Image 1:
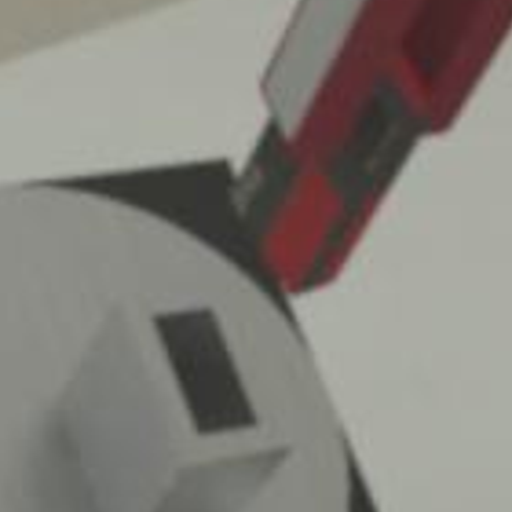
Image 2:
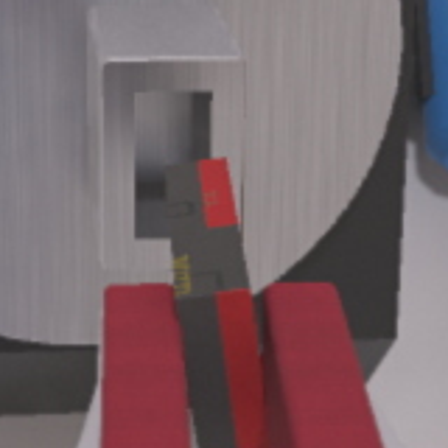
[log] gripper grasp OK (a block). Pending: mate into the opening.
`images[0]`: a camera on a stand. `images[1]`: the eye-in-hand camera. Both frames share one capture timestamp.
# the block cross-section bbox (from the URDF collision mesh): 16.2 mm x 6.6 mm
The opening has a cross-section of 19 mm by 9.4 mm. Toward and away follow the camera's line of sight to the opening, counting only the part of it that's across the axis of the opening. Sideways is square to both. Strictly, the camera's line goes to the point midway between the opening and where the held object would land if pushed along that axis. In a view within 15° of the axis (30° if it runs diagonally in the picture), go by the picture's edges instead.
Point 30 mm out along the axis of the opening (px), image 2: [200, 251]
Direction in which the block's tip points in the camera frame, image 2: [-0.07, -0.33, 0.94]
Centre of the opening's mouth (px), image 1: [204, 370]
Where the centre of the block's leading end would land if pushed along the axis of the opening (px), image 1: [203, 356]

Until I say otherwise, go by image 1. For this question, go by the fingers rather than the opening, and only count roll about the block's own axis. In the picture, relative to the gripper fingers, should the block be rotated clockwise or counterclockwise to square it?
It should be rotated clockwise.

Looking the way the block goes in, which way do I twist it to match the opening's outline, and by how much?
Clockwise, 8.3°

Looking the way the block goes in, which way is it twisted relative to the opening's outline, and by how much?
Counterclockwise, 8.3°
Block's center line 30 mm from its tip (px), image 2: [220, 341]
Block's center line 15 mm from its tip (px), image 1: [317, 174]

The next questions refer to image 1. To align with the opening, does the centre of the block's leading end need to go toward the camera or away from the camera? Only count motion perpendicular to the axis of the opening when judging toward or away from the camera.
Toward
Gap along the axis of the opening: 30 mm
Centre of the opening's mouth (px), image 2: [172, 166]
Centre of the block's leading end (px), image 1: [281, 239]
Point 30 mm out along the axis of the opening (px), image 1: [284, 252]
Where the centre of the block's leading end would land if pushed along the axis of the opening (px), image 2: [177, 149]
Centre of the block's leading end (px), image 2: [205, 232]

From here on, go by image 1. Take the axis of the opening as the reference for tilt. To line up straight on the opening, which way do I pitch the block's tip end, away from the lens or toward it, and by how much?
Toward the lens, 2.9°

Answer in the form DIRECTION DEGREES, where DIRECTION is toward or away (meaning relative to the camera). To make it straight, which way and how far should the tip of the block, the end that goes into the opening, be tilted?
toward 2.9
